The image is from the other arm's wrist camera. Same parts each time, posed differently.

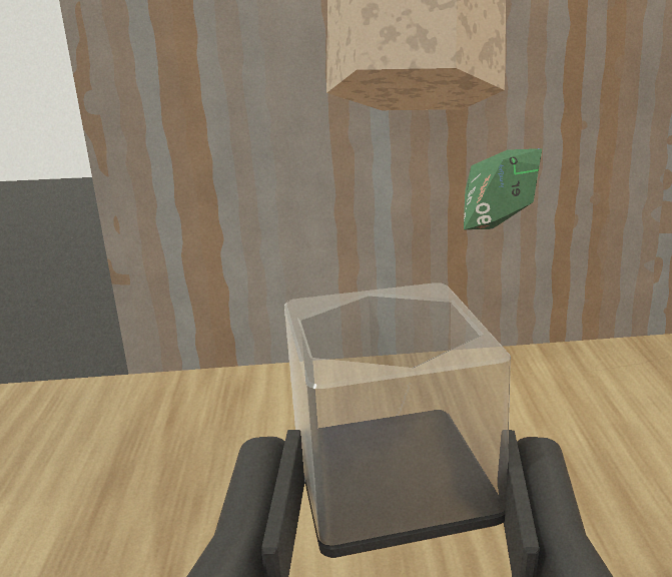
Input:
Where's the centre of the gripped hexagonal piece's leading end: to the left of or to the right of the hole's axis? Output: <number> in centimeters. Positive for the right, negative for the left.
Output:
0.45
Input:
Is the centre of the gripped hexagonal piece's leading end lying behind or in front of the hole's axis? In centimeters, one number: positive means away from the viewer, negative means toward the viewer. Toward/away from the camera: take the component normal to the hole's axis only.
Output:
0.11
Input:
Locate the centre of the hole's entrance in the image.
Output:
(387, 325)
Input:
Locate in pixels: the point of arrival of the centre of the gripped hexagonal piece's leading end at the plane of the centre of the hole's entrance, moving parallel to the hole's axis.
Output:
(419, 321)
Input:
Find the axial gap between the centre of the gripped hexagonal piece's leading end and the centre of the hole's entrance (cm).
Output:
3.12 cm

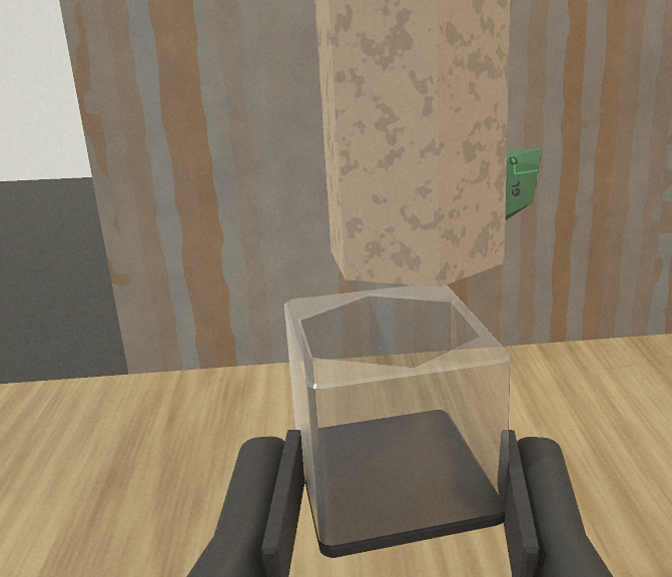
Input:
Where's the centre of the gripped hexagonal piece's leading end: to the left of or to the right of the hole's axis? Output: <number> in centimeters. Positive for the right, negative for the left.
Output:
0.39
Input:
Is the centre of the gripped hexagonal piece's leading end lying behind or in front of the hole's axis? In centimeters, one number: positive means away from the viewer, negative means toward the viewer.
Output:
-0.64
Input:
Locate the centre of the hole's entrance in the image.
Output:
(387, 325)
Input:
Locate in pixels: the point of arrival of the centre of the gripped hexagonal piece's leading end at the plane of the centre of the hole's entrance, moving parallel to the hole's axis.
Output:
(416, 344)
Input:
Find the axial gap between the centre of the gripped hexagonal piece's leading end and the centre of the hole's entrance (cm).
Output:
1.20 cm

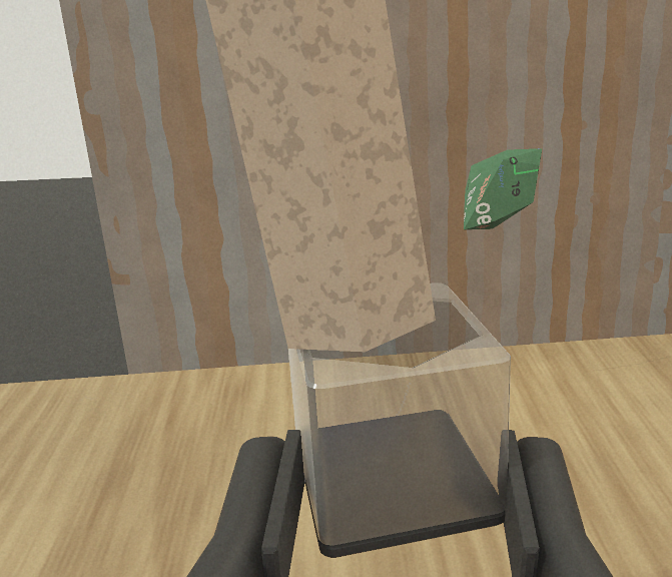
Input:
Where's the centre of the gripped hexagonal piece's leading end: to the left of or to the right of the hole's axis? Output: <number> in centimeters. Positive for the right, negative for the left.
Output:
-0.37
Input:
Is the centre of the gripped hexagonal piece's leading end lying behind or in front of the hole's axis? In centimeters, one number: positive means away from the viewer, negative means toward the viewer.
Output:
-0.07
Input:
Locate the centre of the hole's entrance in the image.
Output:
(387, 325)
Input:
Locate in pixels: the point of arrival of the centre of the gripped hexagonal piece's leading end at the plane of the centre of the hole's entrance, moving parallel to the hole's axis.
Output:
(360, 328)
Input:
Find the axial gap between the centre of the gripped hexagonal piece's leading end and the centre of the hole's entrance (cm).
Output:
0.15 cm
